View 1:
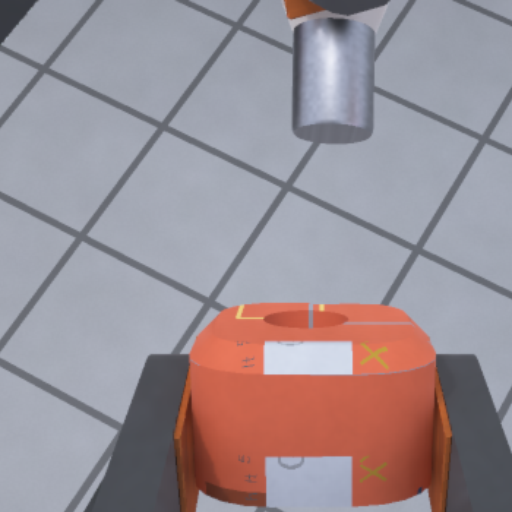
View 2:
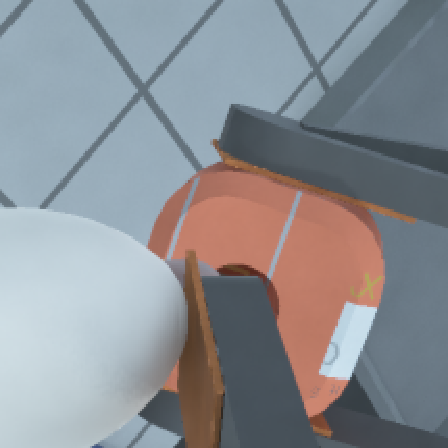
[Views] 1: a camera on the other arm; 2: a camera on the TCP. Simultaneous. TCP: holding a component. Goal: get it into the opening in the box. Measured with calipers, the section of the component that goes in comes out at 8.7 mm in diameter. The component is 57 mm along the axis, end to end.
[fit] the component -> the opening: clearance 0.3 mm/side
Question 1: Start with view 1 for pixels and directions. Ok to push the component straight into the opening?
No. Tilt the component's tail end 16 degrees to the near side, pivoting on its leading end. Move the component 3 mm left and 4 mm to the near side. Then guide it straight in.
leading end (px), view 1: (332, 134)
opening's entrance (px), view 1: (306, 318)
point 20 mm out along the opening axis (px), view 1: (304, 125)
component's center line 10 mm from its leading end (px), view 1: (334, 38)
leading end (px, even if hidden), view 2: (188, 304)
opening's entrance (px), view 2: (236, 306)
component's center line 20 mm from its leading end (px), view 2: (94, 323)
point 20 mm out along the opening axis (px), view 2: (216, 349)
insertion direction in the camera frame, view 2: [0.16, -0.25, 0.96]
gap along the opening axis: 19 mm
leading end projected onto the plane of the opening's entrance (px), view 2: (210, 269)
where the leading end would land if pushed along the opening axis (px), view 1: (332, 311)
